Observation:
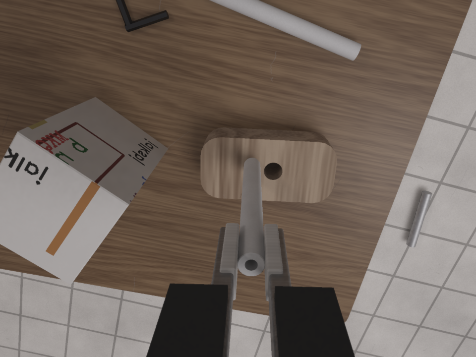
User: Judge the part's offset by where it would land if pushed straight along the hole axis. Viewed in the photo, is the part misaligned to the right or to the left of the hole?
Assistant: Left
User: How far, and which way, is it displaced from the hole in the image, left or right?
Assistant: 12.5 mm left
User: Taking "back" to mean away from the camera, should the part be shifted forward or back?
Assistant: back
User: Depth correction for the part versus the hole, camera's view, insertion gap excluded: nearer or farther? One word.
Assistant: farther
